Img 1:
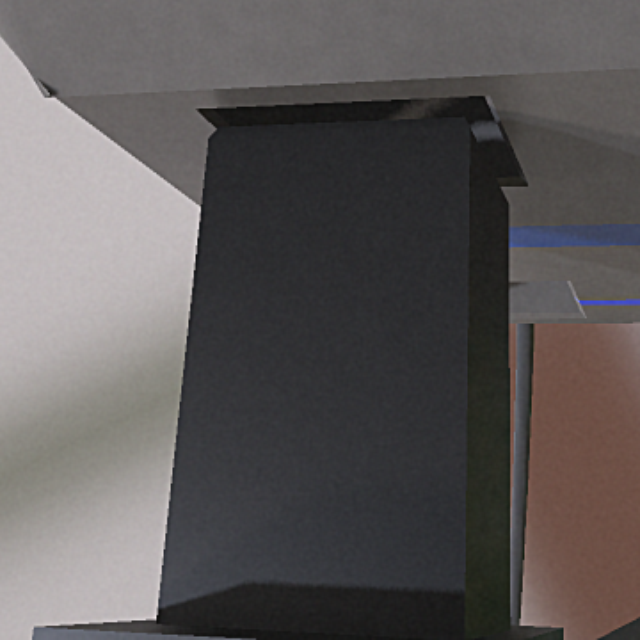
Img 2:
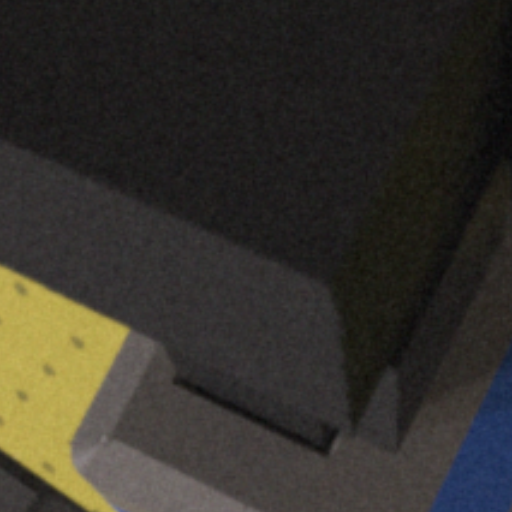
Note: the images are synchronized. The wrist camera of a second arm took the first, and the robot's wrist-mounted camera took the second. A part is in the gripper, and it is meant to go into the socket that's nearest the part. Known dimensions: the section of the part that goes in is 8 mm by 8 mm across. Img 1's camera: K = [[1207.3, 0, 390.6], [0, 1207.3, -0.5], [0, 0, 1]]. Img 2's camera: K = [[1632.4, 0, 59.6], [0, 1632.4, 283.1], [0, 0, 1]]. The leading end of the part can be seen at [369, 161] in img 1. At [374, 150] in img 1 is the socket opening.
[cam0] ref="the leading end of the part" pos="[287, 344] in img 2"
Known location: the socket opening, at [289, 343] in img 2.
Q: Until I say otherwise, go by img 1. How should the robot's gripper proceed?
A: It's lined up and straight, so guide it straight in.
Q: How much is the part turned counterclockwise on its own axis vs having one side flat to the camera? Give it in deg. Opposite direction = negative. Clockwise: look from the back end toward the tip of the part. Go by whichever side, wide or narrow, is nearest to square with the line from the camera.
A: 14.8
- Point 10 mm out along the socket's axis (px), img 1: [359, 478]
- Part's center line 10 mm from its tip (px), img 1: [353, 491]
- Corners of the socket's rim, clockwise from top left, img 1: [206, 111], [482, 99], [520, 184], [289, 191]
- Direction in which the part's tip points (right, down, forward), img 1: [0.04, -0.90, 0.43]
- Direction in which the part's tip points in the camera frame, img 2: [0.19, 0.29, 0.94]
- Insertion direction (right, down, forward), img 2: [0.19, 0.29, 0.94]
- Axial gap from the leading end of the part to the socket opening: 0.4 mm
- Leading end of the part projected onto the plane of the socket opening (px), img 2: [287, 346]
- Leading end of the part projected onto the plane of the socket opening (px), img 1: [370, 150]
